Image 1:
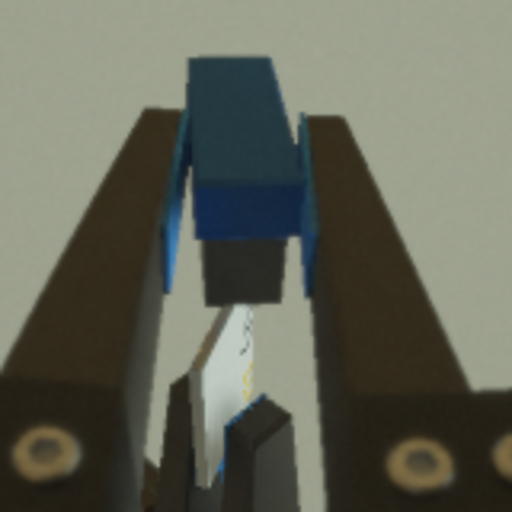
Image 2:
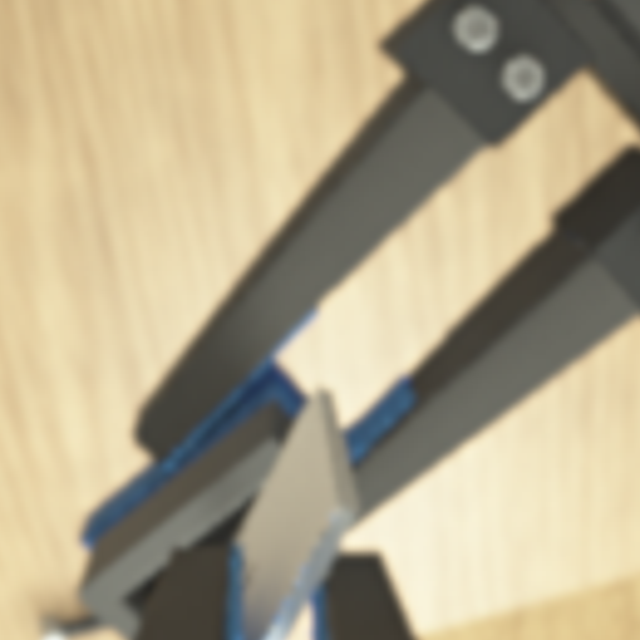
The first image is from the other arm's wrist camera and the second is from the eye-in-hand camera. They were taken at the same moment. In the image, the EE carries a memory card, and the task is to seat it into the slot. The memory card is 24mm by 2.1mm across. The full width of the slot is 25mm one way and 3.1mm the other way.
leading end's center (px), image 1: x=224, y=314
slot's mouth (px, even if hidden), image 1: x=233, y=234
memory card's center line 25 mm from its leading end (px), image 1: x=225, y=414
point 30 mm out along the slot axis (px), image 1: x=229, y=352
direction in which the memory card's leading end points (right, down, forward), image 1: [0.06, -0.88, -0.47]
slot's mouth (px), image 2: x=200, y=551
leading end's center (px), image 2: x=279, y=474
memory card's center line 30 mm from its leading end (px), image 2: x=288, y=606
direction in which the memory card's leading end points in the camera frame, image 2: [-0.10, -0.47, 0.88]
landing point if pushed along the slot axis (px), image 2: x=280, y=463
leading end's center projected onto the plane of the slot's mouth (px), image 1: x=224, y=299

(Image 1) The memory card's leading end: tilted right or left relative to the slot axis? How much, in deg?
left, 1 degree

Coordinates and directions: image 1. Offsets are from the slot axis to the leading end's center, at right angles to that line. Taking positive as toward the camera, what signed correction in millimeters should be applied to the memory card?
-15 mm

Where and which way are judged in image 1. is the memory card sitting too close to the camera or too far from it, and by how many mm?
too close to the camera, 15 mm

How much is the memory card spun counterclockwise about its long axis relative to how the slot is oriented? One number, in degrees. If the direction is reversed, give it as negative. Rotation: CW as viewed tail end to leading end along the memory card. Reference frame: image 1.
24

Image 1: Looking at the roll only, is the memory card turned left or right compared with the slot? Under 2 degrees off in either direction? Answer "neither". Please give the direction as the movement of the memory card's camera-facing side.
left

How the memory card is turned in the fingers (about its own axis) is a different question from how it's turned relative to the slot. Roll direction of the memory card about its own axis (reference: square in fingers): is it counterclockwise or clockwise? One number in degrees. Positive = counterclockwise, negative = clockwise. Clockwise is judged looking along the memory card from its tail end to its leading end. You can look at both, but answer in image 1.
-24
